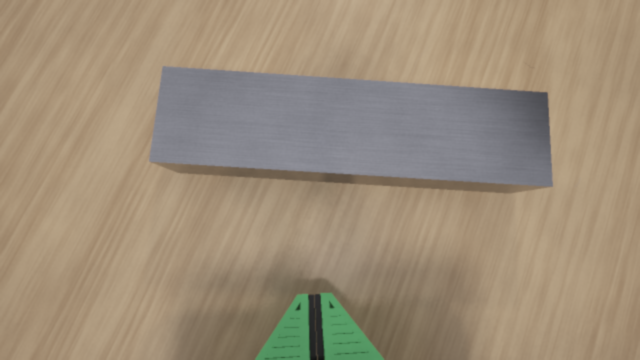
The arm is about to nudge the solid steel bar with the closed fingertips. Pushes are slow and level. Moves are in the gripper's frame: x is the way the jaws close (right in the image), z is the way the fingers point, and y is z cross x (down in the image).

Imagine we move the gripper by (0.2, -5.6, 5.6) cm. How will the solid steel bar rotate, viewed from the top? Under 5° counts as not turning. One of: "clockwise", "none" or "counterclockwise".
clockwise

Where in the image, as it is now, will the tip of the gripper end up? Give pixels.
(311, 115)

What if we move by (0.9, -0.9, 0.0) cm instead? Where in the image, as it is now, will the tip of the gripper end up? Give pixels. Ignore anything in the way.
(337, 284)

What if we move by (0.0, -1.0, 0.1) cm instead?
(313, 283)

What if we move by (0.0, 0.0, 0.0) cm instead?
(314, 300)

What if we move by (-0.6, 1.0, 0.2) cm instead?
(302, 309)

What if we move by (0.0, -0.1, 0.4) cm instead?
(314, 290)

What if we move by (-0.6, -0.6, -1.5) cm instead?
(298, 330)

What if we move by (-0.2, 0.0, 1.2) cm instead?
(308, 275)
